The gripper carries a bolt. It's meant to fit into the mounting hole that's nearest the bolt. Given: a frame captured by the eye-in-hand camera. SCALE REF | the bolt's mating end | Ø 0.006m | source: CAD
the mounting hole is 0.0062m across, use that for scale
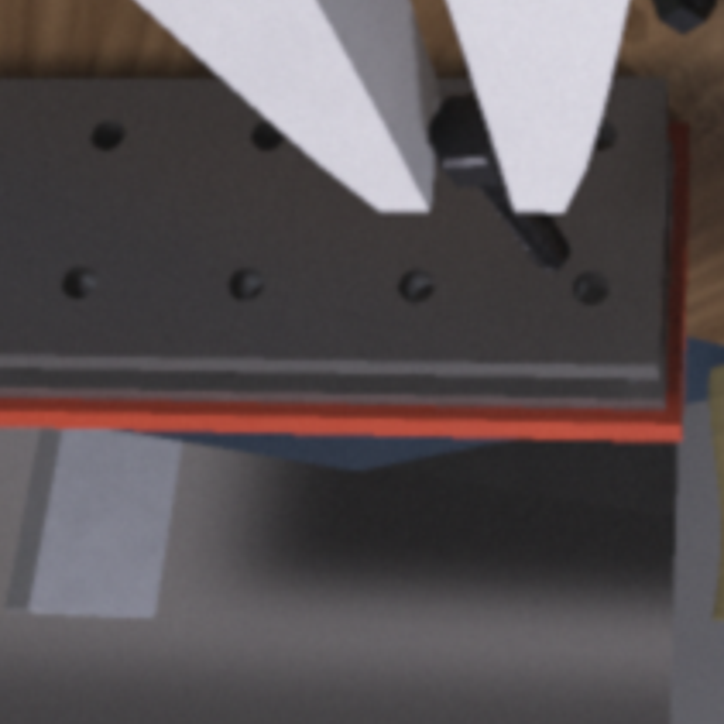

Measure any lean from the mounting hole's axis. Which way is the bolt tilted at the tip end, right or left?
Right

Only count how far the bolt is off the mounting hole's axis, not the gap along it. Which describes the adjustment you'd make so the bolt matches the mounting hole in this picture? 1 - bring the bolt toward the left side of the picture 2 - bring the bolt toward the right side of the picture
2

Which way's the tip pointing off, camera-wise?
Toward the camera.

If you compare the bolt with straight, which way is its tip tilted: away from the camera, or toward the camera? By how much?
Toward the camera, 3 degrees
